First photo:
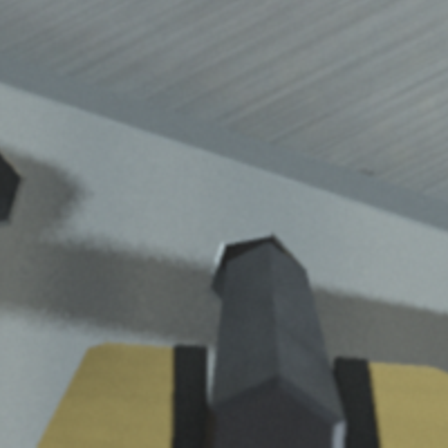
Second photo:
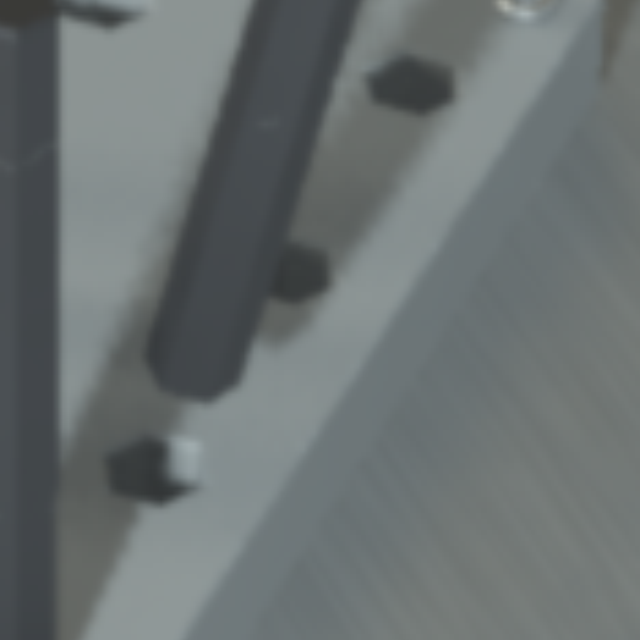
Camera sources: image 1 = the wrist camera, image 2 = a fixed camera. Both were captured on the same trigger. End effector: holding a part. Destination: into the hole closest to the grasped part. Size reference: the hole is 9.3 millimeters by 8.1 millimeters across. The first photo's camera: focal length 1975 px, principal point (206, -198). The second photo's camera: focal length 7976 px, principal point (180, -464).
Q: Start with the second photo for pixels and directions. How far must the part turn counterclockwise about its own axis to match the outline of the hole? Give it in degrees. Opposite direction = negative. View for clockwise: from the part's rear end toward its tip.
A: -14
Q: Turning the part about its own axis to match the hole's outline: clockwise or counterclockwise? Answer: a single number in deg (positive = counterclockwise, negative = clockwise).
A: -14
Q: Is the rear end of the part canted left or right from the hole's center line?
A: Right
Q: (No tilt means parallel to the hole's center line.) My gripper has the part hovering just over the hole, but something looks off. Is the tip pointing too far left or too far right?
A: Too far left.
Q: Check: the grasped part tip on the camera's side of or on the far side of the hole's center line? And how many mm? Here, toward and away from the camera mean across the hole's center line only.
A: 1 mm to the camera's side
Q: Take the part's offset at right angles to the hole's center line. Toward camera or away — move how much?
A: 1 mm away from the camera.
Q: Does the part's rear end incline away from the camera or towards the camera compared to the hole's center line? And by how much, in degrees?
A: 1° towards
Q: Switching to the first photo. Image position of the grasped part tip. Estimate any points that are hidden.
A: (264, 288)
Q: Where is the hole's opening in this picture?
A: (255, 280)
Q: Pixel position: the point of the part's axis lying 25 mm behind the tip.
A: (266, 323)
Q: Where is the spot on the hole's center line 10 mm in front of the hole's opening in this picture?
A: (256, 315)
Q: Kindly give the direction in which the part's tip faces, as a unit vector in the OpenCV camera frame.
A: [0.02, 0.13, 0.99]
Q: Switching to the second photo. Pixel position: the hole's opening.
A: (153, 467)
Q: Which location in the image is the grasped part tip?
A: (190, 374)
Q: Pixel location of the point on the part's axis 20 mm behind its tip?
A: (246, 193)
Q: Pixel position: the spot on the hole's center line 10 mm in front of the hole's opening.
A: (155, 375)
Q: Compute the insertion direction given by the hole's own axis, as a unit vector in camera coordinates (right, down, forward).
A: [-0.01, 0.83, 0.55]
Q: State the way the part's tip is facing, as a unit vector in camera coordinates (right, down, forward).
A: [-0.23, 0.80, 0.55]
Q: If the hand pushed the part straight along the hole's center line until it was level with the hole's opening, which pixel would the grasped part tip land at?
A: (188, 476)
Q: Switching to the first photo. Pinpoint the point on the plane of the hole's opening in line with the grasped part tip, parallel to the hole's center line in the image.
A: (263, 250)
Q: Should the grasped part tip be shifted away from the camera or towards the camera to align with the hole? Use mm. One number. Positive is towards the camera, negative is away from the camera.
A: -3
